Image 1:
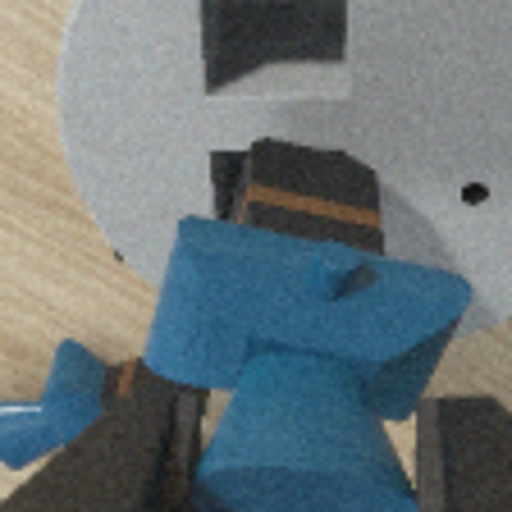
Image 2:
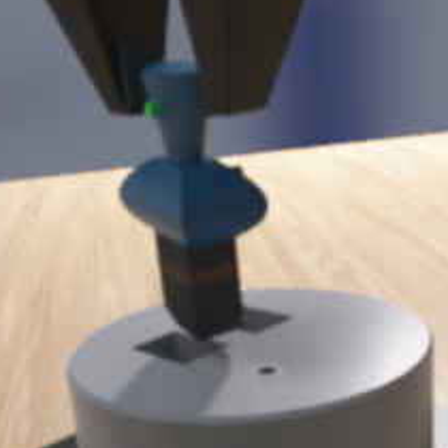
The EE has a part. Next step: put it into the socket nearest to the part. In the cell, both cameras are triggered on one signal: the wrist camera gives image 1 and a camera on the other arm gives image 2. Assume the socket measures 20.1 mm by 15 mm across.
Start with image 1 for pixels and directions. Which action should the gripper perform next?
Tilt the part's back end 2 degrees left and 3 degrees toward the camera, pivoting on its tip. Turn it 17 degrees counterclockwise, as seen from its back end. Move the part 2.9 mm left and 6.3 mm away from the camera. Then slide it straight in.

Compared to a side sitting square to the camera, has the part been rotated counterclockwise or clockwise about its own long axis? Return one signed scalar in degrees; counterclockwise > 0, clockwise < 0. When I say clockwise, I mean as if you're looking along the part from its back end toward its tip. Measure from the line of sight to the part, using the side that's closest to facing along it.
-17

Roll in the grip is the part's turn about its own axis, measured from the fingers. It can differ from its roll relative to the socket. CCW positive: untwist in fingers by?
+17°

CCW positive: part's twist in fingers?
-17°
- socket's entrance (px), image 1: (280, 194)
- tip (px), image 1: (301, 172)
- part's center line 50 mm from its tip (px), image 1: (306, 426)
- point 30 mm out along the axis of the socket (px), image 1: (271, 320)
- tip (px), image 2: (205, 328)
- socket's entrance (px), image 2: (179, 346)
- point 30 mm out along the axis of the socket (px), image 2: (165, 227)
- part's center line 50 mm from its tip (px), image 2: (180, 123)
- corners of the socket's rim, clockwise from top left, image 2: (130, 348), (175, 330), (229, 345), (184, 364)
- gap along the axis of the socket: 3.5 mm
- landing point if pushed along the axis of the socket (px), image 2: (206, 341)
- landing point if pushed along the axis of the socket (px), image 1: (301, 159)

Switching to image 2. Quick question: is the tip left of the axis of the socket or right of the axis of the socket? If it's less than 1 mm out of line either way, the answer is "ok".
right

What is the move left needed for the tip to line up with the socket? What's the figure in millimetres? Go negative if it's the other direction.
6.8
